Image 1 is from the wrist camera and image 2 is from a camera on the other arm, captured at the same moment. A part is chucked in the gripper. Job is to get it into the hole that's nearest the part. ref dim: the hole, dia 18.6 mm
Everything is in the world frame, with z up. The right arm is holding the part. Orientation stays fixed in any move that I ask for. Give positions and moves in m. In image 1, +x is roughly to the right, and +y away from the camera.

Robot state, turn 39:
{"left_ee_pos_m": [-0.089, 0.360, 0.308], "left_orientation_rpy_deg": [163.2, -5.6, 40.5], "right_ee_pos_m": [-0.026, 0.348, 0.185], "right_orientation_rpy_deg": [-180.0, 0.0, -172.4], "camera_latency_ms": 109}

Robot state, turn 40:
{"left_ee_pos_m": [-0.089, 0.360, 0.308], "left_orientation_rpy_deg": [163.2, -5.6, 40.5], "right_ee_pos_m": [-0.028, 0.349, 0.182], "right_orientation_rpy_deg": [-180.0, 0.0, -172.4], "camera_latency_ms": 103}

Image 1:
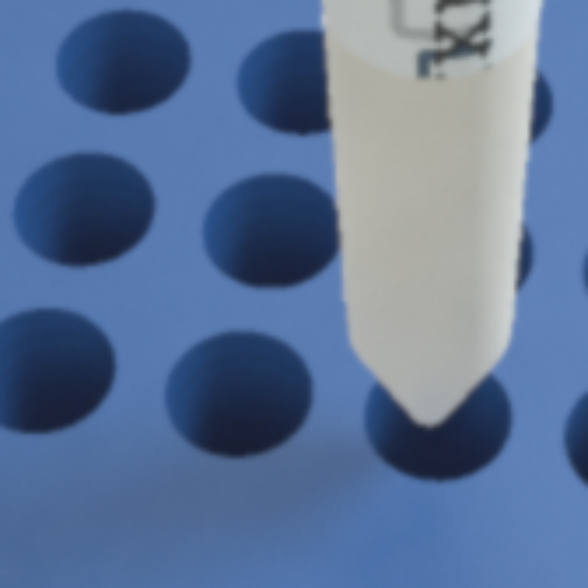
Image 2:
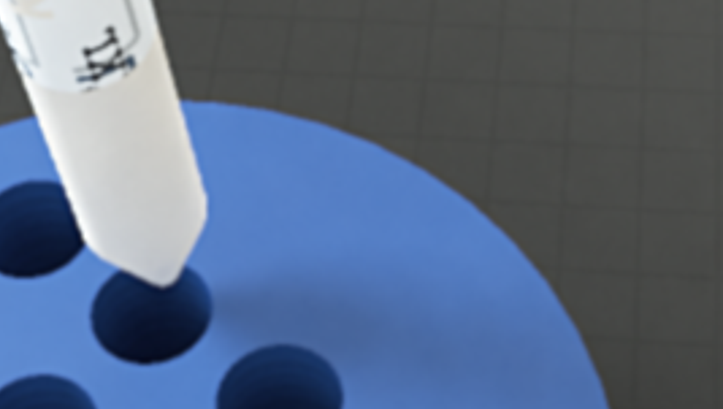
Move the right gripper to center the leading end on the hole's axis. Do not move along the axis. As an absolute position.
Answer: [-0.027, 0.352, 0.182]
